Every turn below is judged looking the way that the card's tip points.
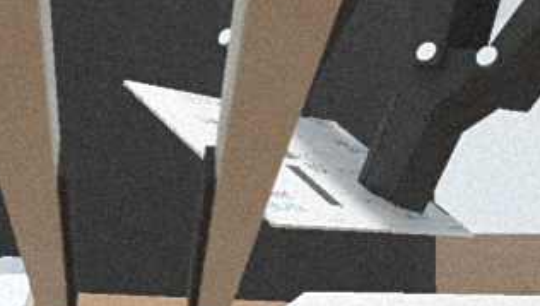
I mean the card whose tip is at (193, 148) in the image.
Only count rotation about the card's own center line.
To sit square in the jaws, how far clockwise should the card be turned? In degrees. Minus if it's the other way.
26

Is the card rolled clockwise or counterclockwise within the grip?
Counterclockwise
